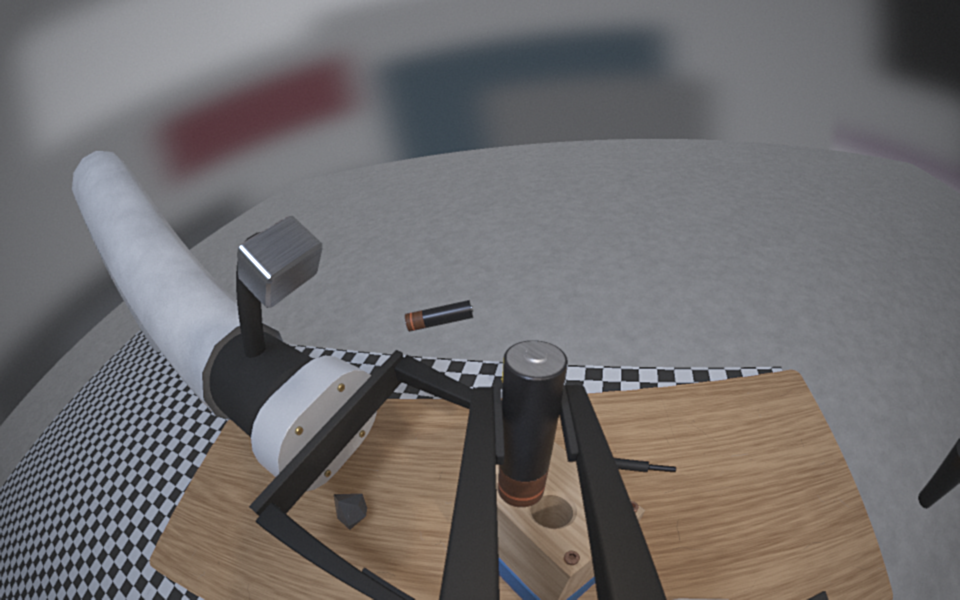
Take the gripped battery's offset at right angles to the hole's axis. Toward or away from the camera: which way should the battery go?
Away from the camera
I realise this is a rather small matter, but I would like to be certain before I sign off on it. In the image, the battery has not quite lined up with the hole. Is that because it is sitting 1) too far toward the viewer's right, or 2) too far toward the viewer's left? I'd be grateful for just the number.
2
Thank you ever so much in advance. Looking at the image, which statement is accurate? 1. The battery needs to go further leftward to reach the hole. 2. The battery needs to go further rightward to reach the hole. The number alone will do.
2
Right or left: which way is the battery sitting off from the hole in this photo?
left
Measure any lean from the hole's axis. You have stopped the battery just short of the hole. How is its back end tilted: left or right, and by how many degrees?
Left, 2°
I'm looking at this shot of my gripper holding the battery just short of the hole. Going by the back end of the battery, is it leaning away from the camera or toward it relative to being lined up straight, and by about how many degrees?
Toward the camera, 6°
